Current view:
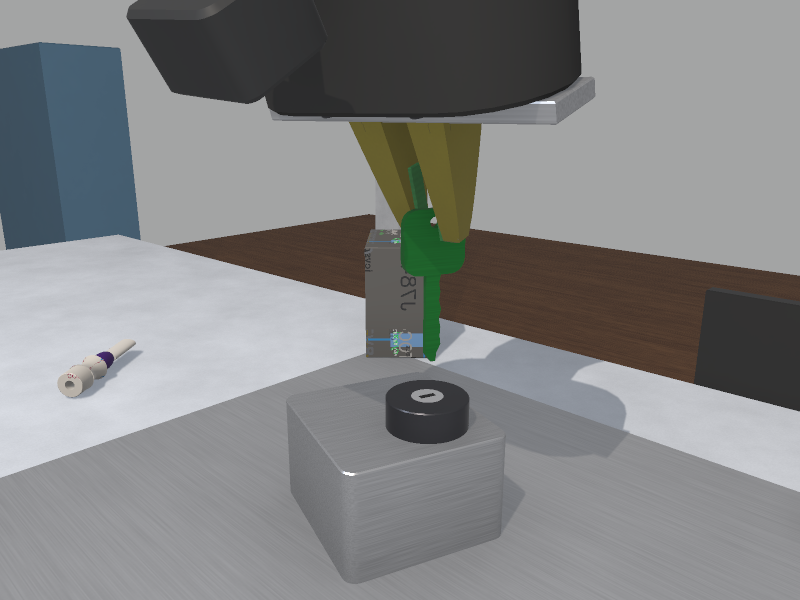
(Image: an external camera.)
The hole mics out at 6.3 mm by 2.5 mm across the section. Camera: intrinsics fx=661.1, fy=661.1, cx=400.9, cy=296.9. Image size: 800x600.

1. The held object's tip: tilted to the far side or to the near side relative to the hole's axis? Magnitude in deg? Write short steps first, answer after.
If it were straight, the held object would be seen about 69° from end-on
It's seen about 69° from end-on
Its tail end leans 69 - 69 = 0°
So: 0 deg
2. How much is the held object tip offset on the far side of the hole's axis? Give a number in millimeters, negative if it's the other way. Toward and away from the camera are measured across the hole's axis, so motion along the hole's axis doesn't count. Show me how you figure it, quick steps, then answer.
Tip at x=431, y=360, hole at x=427, y=395
Gap along the axis ≈ 14.9 mm
Pushed straight in, it lands at x=431, y=398
Its miss has a component of 2.3 px to the near side
Scale that way ≈ 1.12 px/mm
Offset = 2.3 / 1.12 = 2.1 mm
So: -2.1
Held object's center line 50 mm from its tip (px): x=433, y=223
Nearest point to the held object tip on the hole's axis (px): x=427, y=358
